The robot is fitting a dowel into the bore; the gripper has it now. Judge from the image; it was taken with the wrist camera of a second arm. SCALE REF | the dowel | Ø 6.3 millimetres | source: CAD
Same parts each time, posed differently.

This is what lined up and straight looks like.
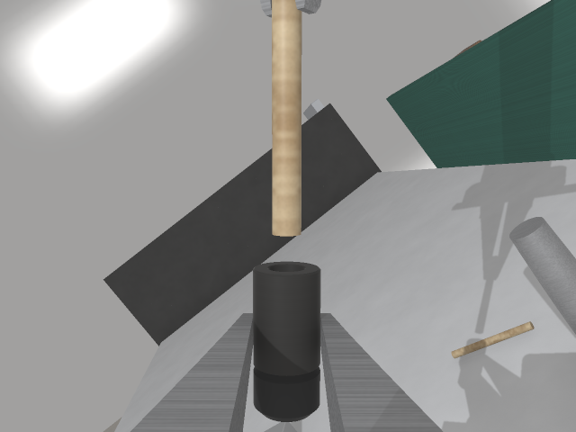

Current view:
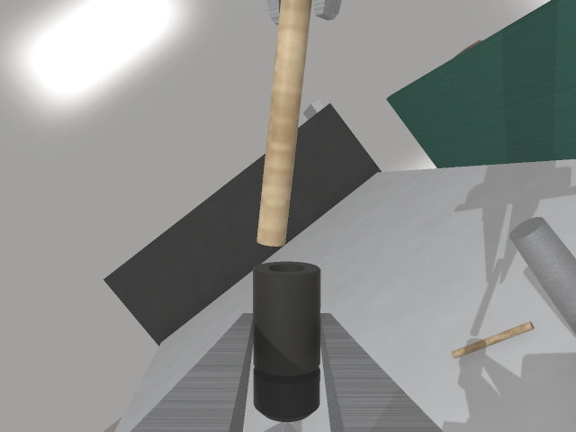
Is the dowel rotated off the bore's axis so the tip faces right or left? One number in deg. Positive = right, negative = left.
-6.1

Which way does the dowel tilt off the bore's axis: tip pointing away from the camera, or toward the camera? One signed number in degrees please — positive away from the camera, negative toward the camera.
5.0
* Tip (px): [271, 242]
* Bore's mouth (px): [286, 267]
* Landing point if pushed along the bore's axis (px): [271, 266]
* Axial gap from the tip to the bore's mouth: 5.4 mm

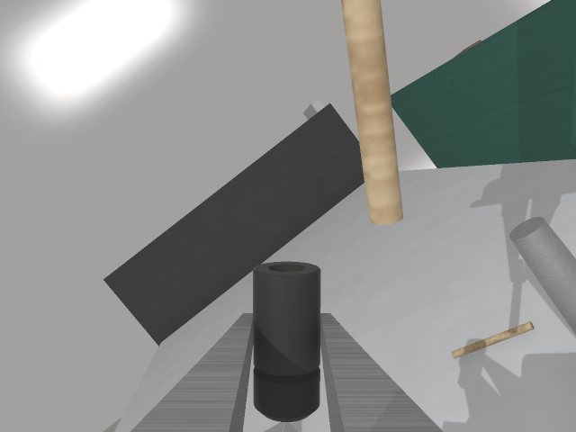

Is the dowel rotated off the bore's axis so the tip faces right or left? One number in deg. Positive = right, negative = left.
8.6

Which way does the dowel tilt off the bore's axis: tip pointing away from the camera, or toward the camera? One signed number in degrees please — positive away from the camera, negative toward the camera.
14.7
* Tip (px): [386, 218]
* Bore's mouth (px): [286, 267]
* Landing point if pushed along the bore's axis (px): [385, 283]
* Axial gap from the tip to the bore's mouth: 12.5 mm
